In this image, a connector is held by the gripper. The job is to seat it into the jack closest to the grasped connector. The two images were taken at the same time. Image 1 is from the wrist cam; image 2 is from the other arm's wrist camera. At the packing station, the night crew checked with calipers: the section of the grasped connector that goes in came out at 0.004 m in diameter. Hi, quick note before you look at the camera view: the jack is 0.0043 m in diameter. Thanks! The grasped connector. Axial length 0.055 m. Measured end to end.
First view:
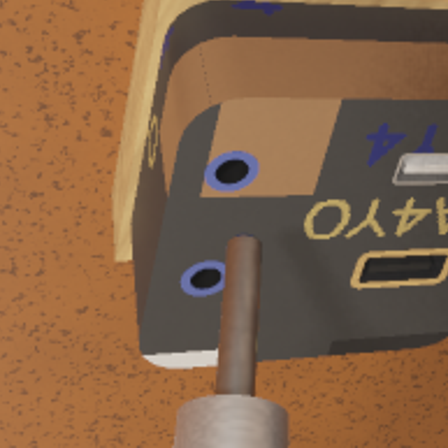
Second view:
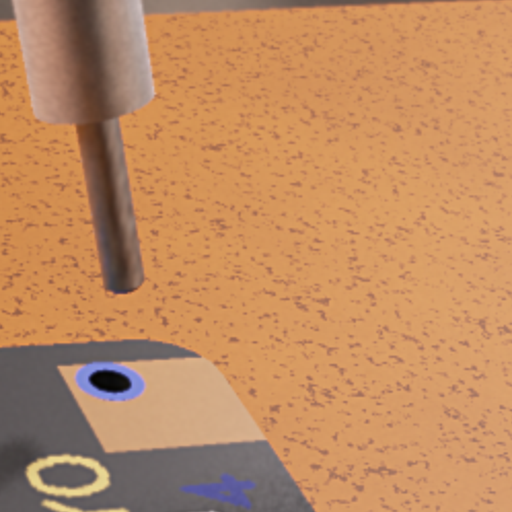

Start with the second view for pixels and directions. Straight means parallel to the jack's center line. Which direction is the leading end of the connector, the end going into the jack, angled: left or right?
right
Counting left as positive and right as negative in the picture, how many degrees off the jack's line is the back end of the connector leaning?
17°
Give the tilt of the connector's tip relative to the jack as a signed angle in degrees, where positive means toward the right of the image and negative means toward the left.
+17°
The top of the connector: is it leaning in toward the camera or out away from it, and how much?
Out away from the camera, 4 degrees
